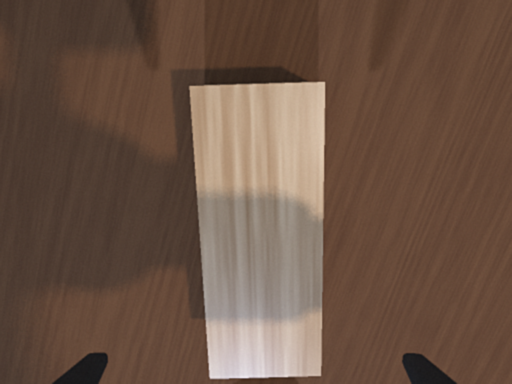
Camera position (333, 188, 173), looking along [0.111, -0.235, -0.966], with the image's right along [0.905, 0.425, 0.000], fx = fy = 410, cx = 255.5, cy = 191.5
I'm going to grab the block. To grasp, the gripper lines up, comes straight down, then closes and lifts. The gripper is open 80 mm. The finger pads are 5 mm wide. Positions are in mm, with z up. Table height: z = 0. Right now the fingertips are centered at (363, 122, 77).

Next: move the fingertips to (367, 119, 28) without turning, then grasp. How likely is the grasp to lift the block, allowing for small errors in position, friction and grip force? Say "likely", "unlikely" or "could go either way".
likely

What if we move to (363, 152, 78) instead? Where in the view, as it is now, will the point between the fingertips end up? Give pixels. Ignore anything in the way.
(306, 267)

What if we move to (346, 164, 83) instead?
(263, 205)

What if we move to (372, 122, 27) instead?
(274, 283)

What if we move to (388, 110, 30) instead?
(298, 327)

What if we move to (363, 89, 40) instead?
(218, 361)

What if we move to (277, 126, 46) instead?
(14, 185)
